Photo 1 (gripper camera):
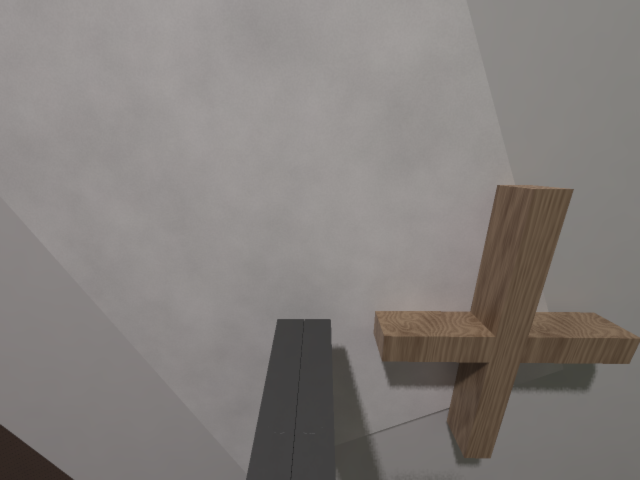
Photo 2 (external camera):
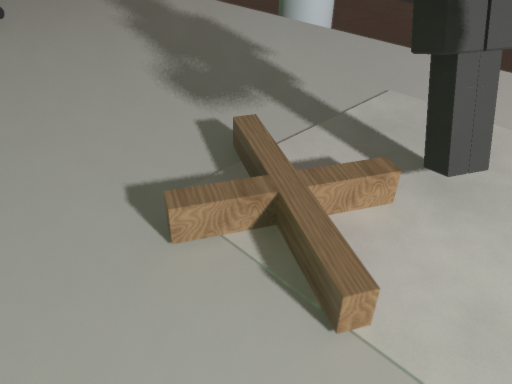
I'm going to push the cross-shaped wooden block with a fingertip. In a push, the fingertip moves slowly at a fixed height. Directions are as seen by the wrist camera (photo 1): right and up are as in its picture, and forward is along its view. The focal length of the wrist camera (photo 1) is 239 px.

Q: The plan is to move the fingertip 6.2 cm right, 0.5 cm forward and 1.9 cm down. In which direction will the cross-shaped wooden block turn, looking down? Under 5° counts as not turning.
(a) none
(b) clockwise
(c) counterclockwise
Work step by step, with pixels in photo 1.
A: The push goes from (305, 330) to (413, 360).
In photo 1, it goes mostly right.
The center of mass is at (493, 335). Projected to the push's height, it's at (497, 339).
The push's line passes below the center of mass.
Pushing right, below the center of mass, turns it counterclockwise.
Answer: c
